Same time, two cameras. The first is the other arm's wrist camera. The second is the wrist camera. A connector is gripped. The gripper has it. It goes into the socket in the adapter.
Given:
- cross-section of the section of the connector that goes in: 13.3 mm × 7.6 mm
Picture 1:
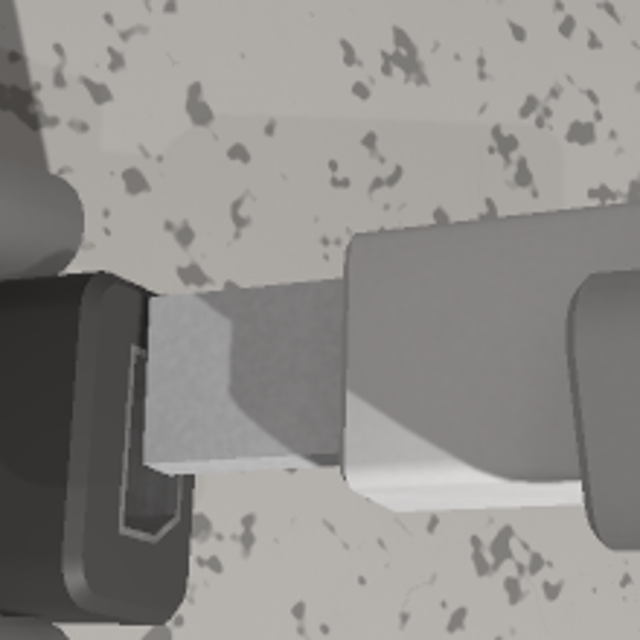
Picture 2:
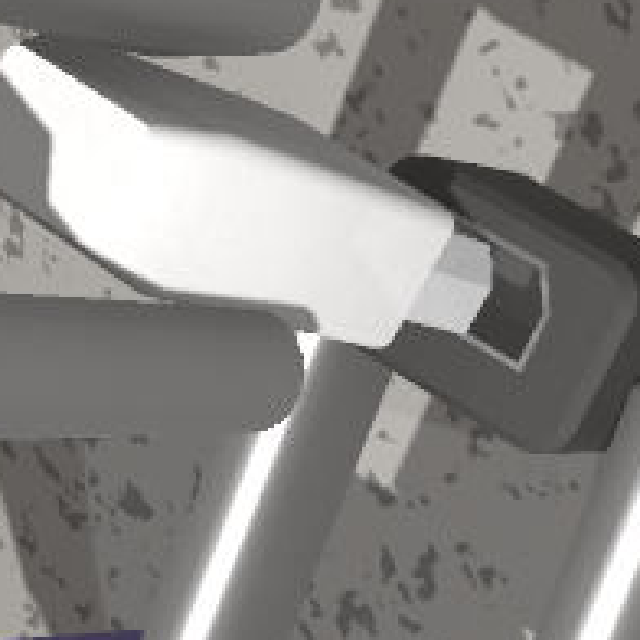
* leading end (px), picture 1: [165, 391]
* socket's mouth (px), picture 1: [154, 448]
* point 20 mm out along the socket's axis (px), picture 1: [389, 440]
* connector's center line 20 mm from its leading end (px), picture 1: [408, 372]
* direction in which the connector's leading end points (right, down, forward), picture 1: [-0.86, 0.04, 0.51]
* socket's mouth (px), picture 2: [473, 283]
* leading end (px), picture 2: [428, 258]
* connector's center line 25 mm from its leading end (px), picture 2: [284, 214]
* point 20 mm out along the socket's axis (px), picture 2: [363, 273]
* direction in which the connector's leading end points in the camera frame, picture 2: [0.55, 0.15, 0.82]
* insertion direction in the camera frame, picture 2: [0.55, 0.06, 0.83]
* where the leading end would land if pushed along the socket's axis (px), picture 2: [431, 259]
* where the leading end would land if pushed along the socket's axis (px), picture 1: [158, 391]
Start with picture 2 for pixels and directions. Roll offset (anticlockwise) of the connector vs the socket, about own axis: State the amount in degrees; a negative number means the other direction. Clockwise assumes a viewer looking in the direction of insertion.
-1
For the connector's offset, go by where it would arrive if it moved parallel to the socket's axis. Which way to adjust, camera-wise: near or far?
Near.
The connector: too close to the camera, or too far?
Too far
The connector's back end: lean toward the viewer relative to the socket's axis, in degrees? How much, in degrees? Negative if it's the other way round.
0
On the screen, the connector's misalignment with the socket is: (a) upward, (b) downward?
(a) upward
